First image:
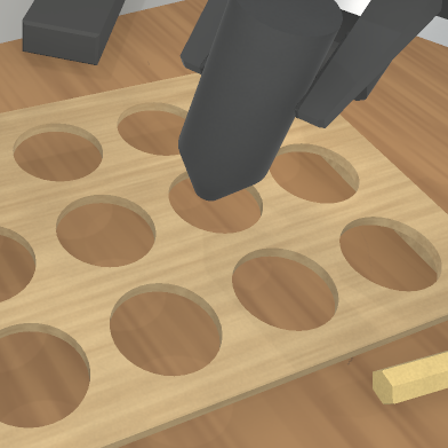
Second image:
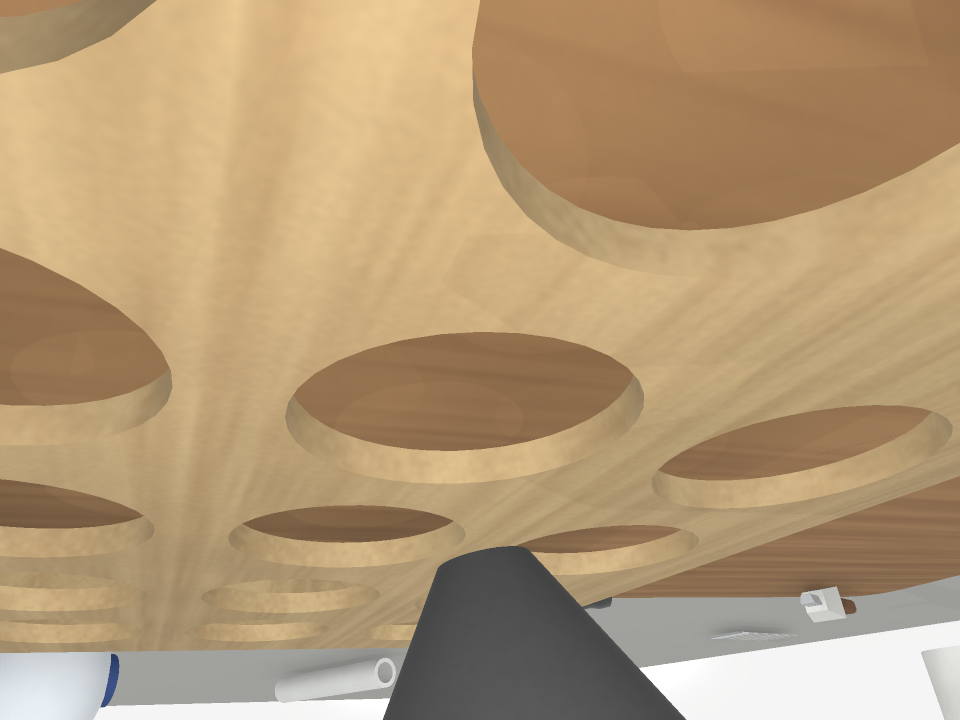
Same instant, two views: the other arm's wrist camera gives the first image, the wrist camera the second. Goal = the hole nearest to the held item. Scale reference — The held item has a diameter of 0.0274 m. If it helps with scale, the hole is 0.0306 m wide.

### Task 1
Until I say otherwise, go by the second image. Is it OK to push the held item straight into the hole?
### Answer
Not yet. Tilt the held item's rear end 8° to the left, pivoting on its tip. Move the held item 8.5 mm nearer to the camera. Then guide it straight in.
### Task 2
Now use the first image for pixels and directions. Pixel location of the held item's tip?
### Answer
[207, 190]
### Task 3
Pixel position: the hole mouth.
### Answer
[215, 199]
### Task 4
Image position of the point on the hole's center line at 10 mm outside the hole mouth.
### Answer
[221, 175]
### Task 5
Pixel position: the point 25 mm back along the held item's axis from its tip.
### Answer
[232, 131]
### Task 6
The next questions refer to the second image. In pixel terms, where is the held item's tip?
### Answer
[483, 561]
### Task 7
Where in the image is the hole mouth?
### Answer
[467, 424]
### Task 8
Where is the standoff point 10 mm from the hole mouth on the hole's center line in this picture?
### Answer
[473, 539]
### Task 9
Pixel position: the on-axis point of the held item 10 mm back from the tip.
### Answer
[507, 680]
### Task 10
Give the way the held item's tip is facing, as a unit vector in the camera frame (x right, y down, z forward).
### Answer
[-0.20, -0.85, 0.50]
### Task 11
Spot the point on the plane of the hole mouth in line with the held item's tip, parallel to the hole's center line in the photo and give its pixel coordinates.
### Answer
[477, 459]
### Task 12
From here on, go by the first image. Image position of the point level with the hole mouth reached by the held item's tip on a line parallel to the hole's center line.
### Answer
[202, 213]
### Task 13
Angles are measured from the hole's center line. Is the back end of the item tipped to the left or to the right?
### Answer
right
